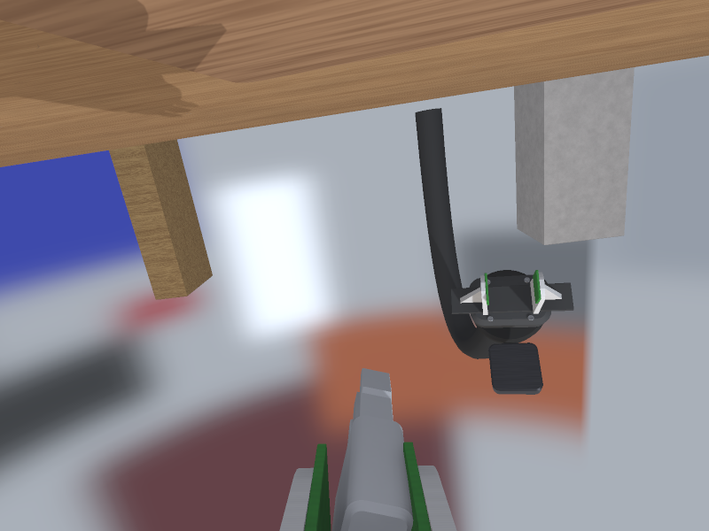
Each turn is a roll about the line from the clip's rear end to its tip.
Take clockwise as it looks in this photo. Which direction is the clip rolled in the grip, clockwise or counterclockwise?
clockwise
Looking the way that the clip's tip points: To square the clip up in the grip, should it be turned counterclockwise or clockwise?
counterclockwise
